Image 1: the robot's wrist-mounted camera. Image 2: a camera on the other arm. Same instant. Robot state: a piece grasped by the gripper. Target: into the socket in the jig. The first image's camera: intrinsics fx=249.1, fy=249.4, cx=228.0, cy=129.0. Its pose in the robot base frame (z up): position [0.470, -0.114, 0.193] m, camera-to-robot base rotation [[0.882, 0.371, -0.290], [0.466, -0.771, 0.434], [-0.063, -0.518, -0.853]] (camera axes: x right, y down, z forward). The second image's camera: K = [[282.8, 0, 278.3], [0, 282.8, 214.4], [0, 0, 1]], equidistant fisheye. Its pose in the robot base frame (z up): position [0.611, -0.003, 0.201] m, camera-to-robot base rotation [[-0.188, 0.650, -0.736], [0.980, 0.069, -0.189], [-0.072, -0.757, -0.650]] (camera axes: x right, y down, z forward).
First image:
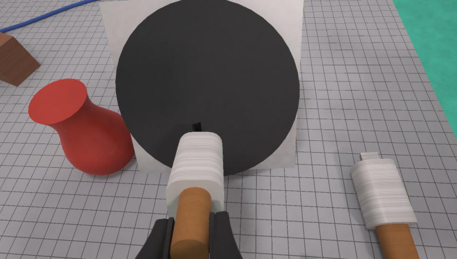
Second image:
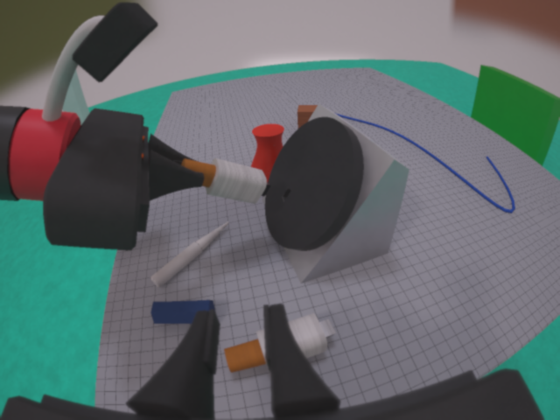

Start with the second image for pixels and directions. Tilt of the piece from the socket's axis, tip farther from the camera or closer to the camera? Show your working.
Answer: If it were straight, the piece would be seen about 62° from end-on
It's seen about 60° from end-on
Its back end leans 62 - 60 = 2° closer to the camera, so its tip points farther from the camera
Answer: farther

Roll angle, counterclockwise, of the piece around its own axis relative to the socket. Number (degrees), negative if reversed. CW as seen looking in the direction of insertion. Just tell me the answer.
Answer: -5

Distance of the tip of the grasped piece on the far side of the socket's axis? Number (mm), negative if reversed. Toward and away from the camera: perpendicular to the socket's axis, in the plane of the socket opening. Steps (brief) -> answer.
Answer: The second image: tip at [266, 188], socket at [286, 194]
The first image: tip at [202, 144], socket at [197, 131]
Let g be the gap along the axis, d the offset away from the second image's camera, and s the offset downward in the second image
s ≈ 0.9 mm
In the second image it looks 17.6 mm out along the axis: 0.85 g + 0.53 d = 17.6
In the first image it looks 5.5 mm across the axis (right is positive): -0.67 d + 0.75 s = 5.5
Solving: g = 25.2 mm, d = -7.2 mm
Answer: -7.2

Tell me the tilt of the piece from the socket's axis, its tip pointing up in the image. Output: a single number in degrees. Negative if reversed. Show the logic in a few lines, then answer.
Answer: Tip at [266, 188]
50 mm back along its center line: [214, 176]
If it were straight, that would be at [214, 172]
The difference has a component of 4.4 px down in the image
At about 1.24 px/mm, that's 4.4 / 1.24 = 3.5 mm
Its back end leans asin(3.5 / 50) = 4° that way, so its tip points up in the image
Answer: 4
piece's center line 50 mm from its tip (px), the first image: [195, 200]
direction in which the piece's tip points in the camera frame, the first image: [-0.04, -0.45, 0.89]
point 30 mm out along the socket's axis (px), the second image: [259, 185]
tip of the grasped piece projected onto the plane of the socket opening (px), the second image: [289, 196]
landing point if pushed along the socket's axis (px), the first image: [206, 127]

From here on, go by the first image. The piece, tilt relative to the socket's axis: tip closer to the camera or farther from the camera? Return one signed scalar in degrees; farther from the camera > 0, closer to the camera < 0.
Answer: -1
